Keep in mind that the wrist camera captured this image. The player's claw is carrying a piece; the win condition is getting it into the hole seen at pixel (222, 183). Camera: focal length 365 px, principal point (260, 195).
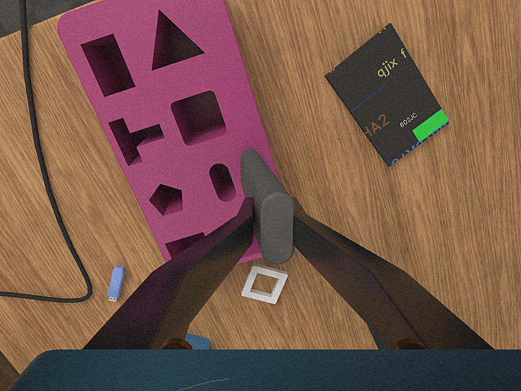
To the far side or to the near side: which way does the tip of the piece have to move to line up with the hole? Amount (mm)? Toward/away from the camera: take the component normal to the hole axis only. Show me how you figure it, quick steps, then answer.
Leading end at (249, 169), hole at (222, 183)
Gap along the axis ≈ 2.9 mm
Pushed straight in, it lands at (249, 168)
Its miss has a component of 15.6 px to the near side
Scale that way ≈ 1.28 px/mm
Offset = 15.6 / 1.28 = 12.2 mm
So: 12.2 mm to the far side
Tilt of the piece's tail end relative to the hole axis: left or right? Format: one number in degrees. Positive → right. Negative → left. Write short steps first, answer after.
Leading end at (249, 169)
50 mm back along its center line: (257, 184)
If it were straight, that would be at (252, 193)
The difference has a component of 4.6 px right
At about 1.65 px/mm, that's 4.6 / 1.65 = 2.8 mm
Its tail end leans asin(2.8 / 50) = 3° that way, so its leading end points left
So: 3
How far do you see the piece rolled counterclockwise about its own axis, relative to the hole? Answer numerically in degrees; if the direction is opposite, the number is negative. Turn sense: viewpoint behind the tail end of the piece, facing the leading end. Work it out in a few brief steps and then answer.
Across its leading end, its midline runs from (242, 169) to (257, 169)
Matched to the hole, that would run from (242, 171) to (257, 166)
So it's rolled about 17° clockwise
So: -17
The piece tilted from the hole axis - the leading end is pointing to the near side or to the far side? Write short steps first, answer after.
Leading end at (249, 169)
50 mm back along its center line: (257, 184)
If it were straight, that would be at (252, 193)
The difference has a component of 8.9 px to the near side
At about 1.55 px/mm, that's 8.9 / 1.55 = 5.7 mm
Its tail end leans asin(5.7 / 50) = 7° that way, so its leading end points to the far side
So: Far side
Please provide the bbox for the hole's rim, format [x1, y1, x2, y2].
[209, 163, 236, 201]
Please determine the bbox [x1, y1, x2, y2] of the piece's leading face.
[241, 150, 257, 187]
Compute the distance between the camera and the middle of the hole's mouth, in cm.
27.5 cm
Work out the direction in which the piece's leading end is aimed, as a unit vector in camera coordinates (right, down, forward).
[-0.12, -0.26, 0.96]
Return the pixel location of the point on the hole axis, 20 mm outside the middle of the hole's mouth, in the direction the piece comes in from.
(221, 192)
